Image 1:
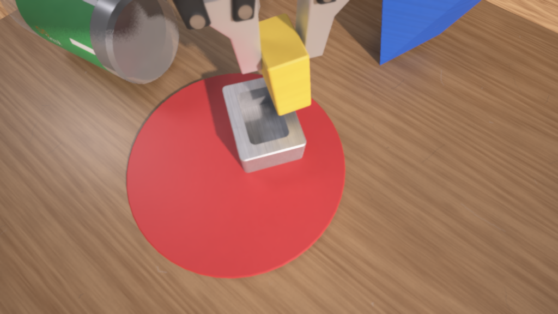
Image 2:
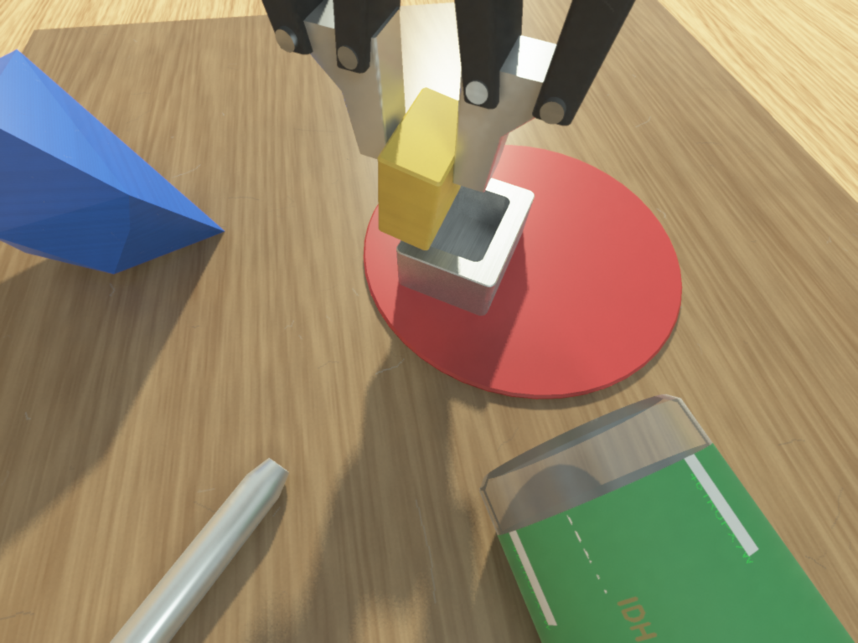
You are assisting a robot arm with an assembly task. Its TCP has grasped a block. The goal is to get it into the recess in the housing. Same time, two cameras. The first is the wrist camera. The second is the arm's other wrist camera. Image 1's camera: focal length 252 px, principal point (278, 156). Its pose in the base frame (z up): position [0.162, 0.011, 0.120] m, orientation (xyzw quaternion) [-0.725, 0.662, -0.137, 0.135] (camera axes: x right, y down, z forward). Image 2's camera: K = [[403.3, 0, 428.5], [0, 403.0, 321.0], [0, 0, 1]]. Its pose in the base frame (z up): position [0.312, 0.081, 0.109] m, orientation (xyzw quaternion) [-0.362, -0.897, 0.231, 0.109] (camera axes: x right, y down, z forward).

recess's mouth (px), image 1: (262, 113)
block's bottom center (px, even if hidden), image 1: (286, 89)
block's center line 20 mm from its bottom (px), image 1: (281, 60)
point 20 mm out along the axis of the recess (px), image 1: (260, 90)
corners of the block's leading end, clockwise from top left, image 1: (264, 76), (291, 66), (309, 104), (279, 115)
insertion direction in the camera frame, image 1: [-0.02, 0.38, 0.93]
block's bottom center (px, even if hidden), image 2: (420, 207)
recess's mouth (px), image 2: (468, 219)
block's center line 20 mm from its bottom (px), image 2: (427, 163)
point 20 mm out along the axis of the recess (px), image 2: (476, 172)
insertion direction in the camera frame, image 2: [-0.03, 0.49, 0.87]
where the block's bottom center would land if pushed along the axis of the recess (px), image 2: (420, 220)
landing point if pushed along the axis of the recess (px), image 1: (285, 96)
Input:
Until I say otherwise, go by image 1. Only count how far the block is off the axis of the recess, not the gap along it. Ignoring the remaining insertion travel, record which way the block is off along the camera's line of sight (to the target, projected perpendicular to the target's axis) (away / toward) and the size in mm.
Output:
Away, 11.1 mm
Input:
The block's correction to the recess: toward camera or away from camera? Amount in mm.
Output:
Toward camera, 11.1 mm.
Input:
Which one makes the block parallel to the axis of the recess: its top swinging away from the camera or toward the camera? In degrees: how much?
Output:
3.2° toward
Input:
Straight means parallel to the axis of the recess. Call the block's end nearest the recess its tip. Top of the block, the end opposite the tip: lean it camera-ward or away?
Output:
Camera-ward
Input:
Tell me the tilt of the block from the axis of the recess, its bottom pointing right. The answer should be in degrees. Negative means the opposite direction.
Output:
+9.0
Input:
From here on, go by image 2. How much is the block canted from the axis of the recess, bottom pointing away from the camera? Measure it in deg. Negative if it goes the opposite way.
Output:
+7.9
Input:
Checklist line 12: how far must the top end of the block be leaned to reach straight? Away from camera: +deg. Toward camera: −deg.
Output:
7.9°
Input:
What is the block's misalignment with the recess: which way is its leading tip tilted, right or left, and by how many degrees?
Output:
Left, 5.4 degrees
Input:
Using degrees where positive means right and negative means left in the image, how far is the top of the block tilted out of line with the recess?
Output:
5.4°
